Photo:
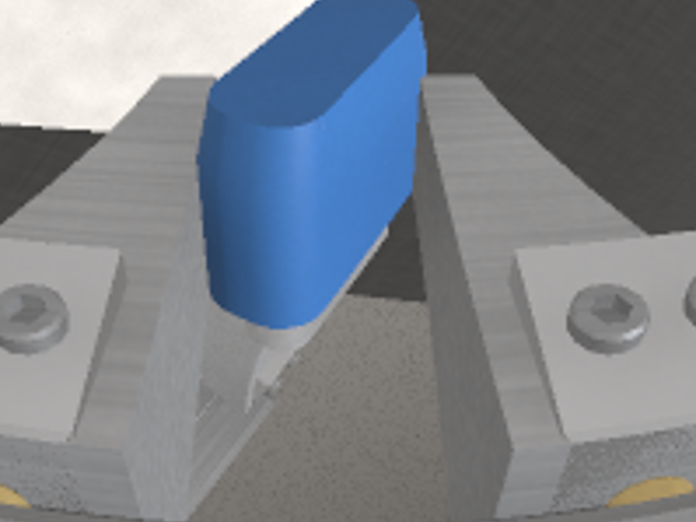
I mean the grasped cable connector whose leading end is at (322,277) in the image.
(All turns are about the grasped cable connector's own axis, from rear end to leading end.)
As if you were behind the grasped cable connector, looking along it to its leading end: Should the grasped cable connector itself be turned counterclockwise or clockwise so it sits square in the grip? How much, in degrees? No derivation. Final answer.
28 degrees counterclockwise
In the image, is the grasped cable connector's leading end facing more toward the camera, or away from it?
Away
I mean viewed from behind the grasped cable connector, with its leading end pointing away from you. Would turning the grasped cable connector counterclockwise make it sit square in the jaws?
Yes
